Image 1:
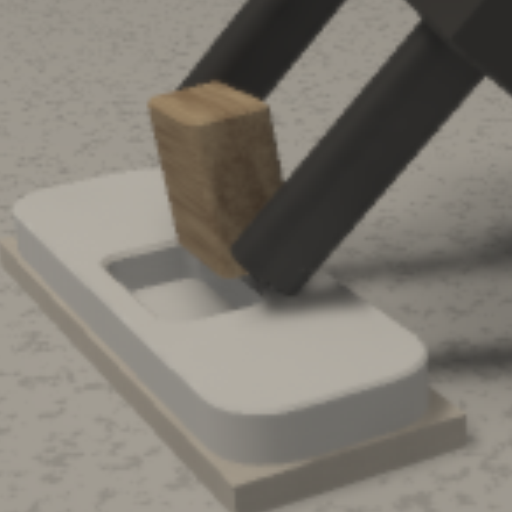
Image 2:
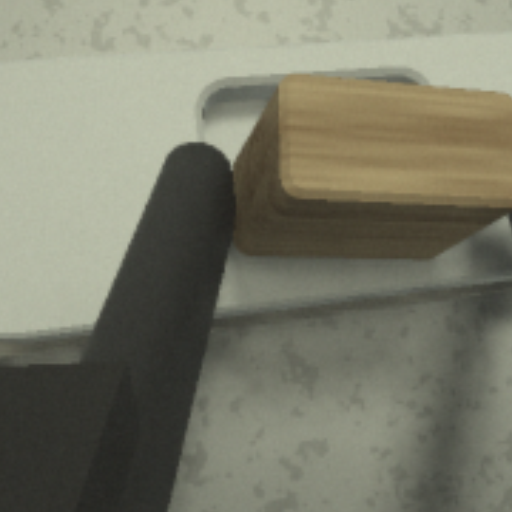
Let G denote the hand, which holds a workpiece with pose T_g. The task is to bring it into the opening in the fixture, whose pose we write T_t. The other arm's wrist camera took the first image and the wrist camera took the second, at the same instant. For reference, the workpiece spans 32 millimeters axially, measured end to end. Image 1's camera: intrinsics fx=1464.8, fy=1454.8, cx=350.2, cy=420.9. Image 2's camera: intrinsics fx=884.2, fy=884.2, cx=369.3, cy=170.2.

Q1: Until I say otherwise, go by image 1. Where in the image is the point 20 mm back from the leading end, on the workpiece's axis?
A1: (216, 157)

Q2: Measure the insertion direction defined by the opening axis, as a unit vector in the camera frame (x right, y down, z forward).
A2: [0.04, 0.87, 0.49]

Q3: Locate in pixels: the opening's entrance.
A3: (181, 277)

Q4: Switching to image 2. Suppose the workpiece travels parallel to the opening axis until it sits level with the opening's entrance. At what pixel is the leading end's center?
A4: (334, 212)

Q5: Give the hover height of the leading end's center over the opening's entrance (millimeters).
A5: 2.6

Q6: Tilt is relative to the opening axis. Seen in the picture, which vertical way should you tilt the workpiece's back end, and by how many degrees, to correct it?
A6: Down, 4.9°

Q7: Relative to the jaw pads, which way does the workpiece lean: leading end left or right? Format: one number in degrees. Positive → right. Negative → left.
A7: -19.7

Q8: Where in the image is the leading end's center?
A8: (337, 208)

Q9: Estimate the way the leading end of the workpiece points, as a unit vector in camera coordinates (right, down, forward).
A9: [-0.33, 0.32, 0.89]

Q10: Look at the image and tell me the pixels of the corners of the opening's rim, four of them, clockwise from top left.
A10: (199, 86), (424, 71), (444, 189), (213, 213)

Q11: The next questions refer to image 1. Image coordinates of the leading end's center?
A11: (236, 252)

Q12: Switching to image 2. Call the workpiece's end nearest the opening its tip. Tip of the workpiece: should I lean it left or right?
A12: Right.

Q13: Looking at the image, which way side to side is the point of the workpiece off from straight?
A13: Left

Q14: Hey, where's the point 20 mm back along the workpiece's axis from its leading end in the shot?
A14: (379, 168)

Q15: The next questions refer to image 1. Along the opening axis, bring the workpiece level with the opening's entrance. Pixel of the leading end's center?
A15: (237, 264)

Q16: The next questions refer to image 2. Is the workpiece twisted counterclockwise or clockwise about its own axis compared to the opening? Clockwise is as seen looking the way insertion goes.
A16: Clockwise

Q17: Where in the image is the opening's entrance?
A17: (324, 138)

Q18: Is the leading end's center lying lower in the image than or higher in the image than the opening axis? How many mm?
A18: 12.2 mm lower

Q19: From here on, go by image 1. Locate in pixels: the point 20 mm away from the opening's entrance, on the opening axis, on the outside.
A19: (171, 183)

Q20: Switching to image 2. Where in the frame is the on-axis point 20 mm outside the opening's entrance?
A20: (347, 100)
